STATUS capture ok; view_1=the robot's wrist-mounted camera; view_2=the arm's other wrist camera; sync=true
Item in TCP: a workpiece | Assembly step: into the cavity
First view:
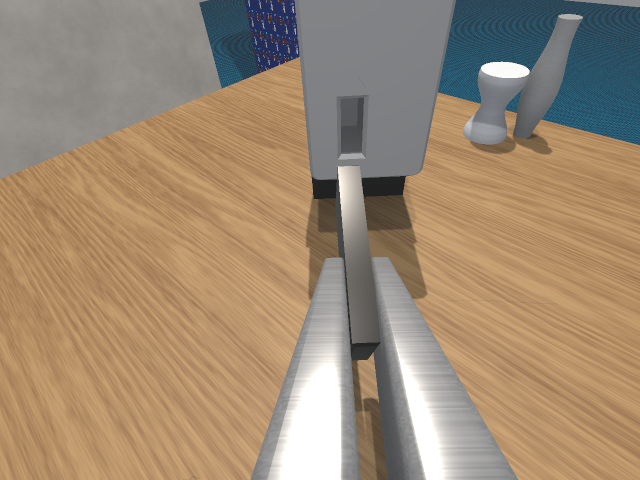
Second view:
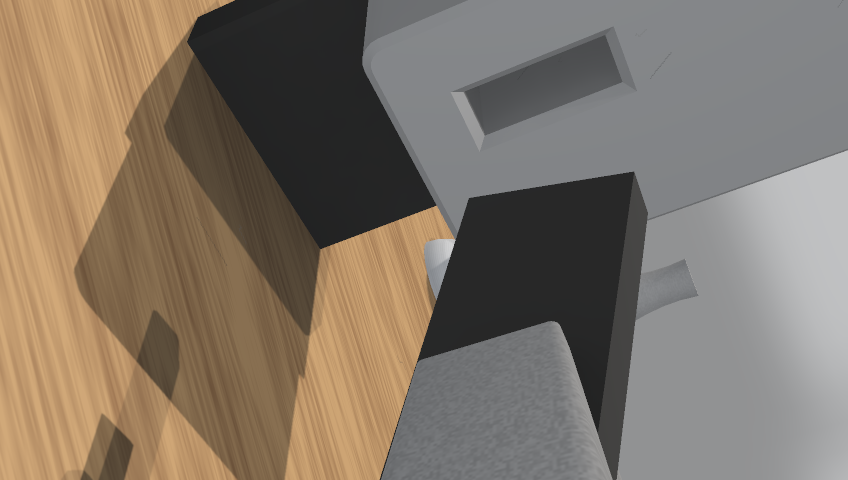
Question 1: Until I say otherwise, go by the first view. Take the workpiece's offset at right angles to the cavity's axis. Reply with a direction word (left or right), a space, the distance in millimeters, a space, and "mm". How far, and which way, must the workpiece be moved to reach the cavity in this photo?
right 5.4 mm
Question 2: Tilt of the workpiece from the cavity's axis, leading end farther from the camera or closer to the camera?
closer
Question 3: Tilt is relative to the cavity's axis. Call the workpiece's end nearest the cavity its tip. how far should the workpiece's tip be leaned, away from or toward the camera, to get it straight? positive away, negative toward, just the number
+16°
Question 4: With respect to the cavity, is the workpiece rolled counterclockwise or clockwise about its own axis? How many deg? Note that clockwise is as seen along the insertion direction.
2 degrees clockwise
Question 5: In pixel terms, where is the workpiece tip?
[346, 186]
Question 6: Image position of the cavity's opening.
[352, 129]
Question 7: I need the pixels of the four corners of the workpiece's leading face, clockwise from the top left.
[339, 166], [357, 165], [351, 203], [337, 204]
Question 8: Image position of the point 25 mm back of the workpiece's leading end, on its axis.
[351, 243]
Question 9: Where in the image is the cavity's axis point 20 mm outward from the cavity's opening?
[355, 152]
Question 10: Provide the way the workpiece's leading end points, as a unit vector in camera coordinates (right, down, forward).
[-0.04, -0.89, 0.46]
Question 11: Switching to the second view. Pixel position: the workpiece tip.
[557, 201]
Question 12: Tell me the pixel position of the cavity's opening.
[543, 91]
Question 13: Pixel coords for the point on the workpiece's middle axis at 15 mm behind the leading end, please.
[541, 272]
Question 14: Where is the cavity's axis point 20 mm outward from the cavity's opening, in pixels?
[556, 146]
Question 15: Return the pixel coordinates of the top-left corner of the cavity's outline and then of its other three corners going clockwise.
[463, 96], [606, 39], [624, 86], [485, 140]
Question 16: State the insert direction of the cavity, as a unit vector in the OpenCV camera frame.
[-0.01, -0.59, 0.81]
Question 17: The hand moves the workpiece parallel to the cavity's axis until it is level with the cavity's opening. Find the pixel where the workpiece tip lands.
[530, 69]
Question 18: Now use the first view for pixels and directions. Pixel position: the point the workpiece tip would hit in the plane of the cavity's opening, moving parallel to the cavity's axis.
[340, 131]
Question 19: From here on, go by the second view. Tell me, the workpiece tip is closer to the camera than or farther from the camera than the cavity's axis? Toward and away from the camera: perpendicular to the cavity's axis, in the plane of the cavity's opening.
closer
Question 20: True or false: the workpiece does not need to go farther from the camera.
False
